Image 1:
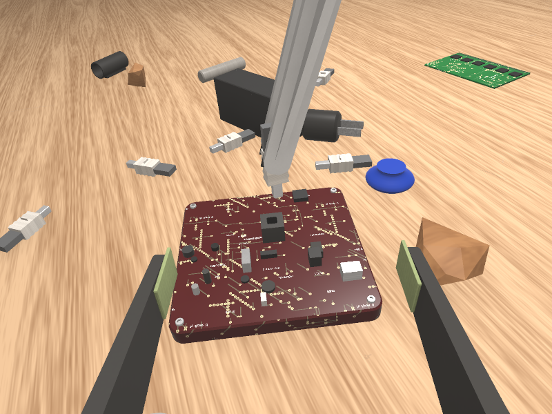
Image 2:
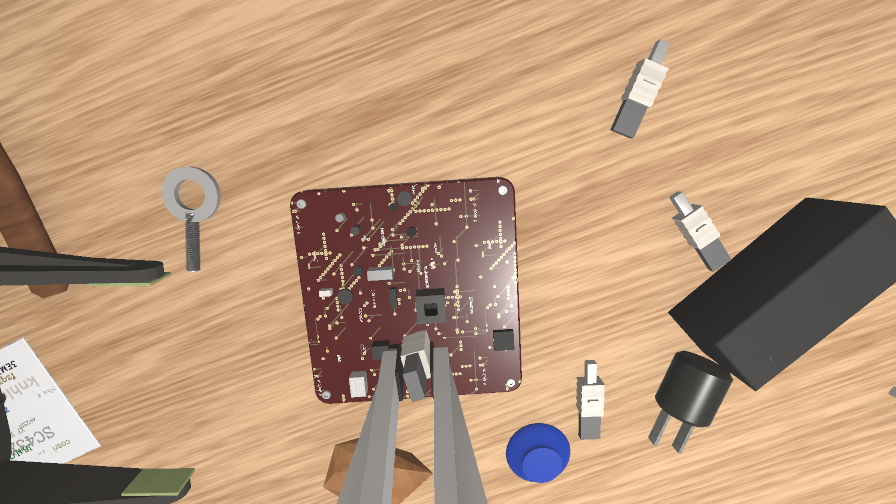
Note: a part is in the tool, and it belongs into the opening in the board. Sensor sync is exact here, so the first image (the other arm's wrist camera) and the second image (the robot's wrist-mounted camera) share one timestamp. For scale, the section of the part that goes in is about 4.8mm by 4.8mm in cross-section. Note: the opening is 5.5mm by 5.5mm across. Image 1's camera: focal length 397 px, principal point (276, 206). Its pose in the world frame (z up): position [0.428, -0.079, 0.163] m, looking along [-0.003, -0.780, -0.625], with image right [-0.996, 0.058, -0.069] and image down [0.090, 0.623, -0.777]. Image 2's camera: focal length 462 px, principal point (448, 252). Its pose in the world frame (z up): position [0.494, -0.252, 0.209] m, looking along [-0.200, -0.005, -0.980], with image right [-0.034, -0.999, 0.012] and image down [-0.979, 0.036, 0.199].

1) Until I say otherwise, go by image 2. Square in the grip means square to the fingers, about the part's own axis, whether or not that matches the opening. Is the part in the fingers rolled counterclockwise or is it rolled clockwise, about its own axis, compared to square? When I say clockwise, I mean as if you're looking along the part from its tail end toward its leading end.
Counterclockwise

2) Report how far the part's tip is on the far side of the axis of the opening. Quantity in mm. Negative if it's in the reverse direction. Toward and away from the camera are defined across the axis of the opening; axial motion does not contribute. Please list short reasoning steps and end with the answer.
Image 2: leading end at (420, 336), opening at (430, 309)
Image 1: leading end at (277, 195), opening at (271, 220)
Let g be the gap along the axis, d the offset away from image 2's camera, and s the offset to the right in image 2
s ≈ -3.2 mm
In image 2 it looks 10.7 mm out along the axis: 0.32 g + 0.95 d + 0.02 s = 10.7
In image 1 it looks 12.6 mm out along the axis: 0.76 g - 0.1 d + 0.64 s = 12.6
Solving: g = 19.9 mm, d = 4.6 mm
=> 4.6
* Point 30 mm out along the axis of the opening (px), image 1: (267, 175)
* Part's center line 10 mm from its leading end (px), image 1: (276, 178)
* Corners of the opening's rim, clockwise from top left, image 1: (266, 217), (276, 216), (277, 223), (267, 224)
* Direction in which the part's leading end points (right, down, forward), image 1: [0.07, 0.78, 0.63]
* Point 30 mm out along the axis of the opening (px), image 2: (428, 336)
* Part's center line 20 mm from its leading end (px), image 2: (417, 358)
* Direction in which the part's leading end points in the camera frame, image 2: [-0.01, -0.20, 0.98]
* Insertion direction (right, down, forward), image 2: [-0.01, -0.20, 0.98]
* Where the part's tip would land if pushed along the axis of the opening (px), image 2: (422, 319)
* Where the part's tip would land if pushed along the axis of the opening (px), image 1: (279, 224)
